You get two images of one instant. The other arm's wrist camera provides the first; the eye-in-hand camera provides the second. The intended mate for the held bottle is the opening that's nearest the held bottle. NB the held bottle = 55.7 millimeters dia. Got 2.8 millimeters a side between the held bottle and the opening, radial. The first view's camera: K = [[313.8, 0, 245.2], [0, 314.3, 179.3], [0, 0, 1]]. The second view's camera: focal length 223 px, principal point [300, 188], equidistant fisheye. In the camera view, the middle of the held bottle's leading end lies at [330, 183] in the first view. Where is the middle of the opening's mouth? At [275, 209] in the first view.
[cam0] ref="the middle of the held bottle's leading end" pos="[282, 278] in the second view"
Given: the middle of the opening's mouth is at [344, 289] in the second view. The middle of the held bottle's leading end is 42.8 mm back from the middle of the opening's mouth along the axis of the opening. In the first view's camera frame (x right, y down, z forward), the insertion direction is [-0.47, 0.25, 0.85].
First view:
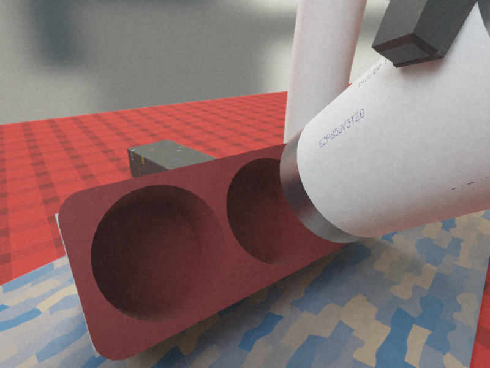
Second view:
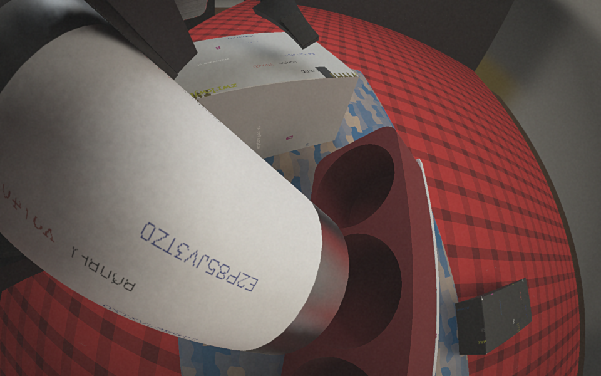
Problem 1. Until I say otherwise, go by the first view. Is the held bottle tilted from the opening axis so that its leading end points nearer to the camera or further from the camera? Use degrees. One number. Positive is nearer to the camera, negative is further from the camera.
-3
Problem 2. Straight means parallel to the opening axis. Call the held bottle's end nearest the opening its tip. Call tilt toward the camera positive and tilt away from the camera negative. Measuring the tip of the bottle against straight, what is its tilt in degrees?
-3°
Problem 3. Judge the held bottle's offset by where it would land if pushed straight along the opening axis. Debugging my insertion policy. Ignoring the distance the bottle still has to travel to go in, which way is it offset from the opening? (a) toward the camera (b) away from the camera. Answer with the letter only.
b
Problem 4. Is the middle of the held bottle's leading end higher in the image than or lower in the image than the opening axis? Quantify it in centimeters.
Higher, 0.33 cm
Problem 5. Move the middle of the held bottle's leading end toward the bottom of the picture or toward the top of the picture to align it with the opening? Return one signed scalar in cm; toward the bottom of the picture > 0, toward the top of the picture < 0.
0.33
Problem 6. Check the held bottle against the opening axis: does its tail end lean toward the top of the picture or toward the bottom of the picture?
Up
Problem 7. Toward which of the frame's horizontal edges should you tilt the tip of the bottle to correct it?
Toward the top edge
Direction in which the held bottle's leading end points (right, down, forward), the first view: [-0.39, 0.34, 0.86]
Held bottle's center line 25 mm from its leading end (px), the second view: [226, 251]
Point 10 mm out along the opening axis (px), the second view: [332, 285]
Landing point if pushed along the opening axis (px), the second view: [349, 297]
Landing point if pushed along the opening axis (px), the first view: [279, 201]
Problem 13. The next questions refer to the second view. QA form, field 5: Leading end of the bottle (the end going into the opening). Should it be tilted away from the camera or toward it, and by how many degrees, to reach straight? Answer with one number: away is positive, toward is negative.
-5°
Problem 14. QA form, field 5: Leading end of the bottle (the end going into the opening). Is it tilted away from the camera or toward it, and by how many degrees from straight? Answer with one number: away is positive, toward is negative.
5°
